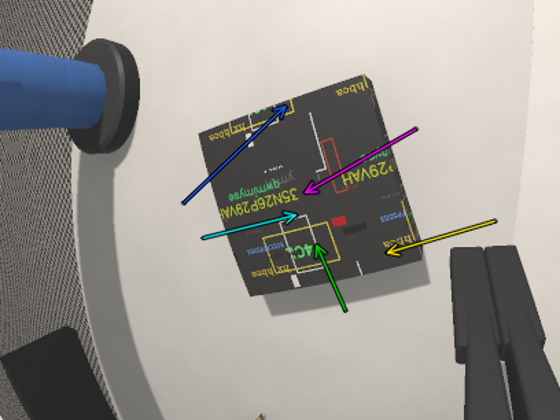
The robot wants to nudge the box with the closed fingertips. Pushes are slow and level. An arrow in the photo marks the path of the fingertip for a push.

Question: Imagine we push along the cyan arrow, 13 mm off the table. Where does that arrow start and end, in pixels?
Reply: From (202, 238) to (295, 215)

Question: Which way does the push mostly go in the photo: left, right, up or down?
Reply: right

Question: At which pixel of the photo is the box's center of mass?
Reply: (305, 192)

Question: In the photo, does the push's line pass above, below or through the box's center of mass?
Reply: Below it

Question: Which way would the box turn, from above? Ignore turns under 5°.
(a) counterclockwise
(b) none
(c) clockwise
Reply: a
